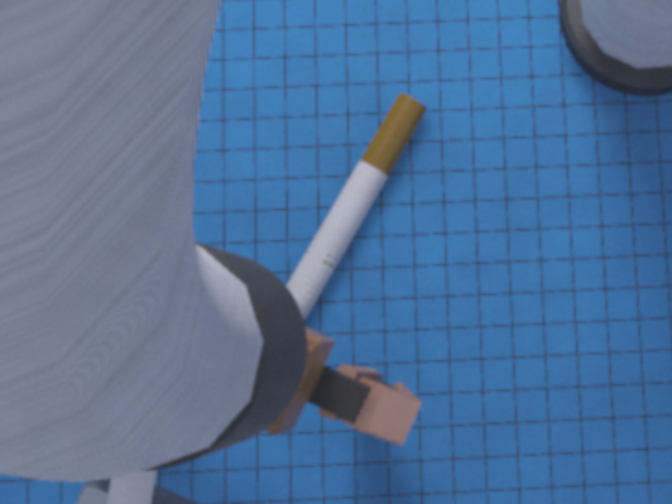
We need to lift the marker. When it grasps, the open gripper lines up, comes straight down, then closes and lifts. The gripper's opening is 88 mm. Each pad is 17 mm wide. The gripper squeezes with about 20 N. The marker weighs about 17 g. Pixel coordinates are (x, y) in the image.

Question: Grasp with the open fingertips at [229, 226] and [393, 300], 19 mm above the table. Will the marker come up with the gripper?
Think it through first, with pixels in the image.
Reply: Way in: clear.
Between the pads: nothing. They close 2 mm short of it.
Answer: No.
